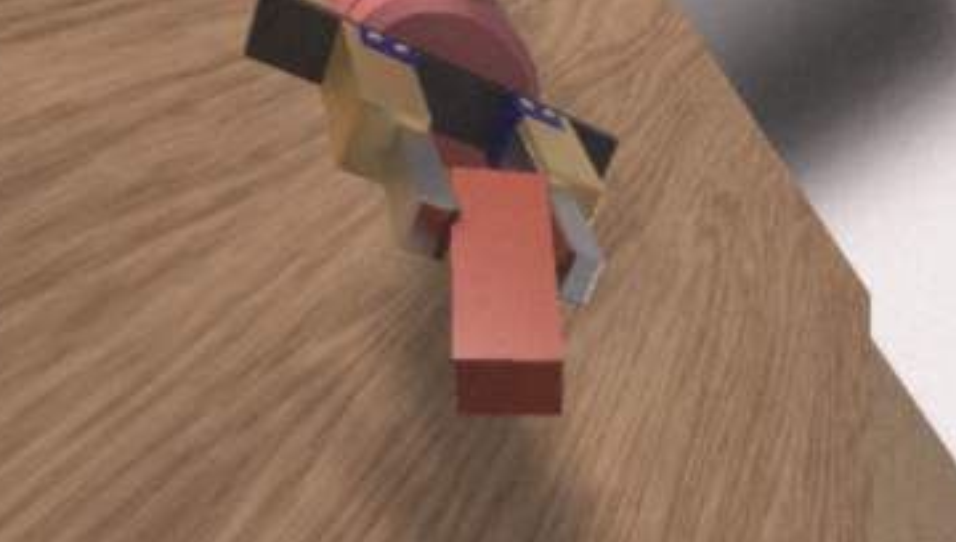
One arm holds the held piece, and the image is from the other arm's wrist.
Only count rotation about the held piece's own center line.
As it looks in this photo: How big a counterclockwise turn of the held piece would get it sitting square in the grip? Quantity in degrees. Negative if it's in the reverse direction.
-23

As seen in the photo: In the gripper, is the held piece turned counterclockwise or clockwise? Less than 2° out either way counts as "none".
counterclockwise
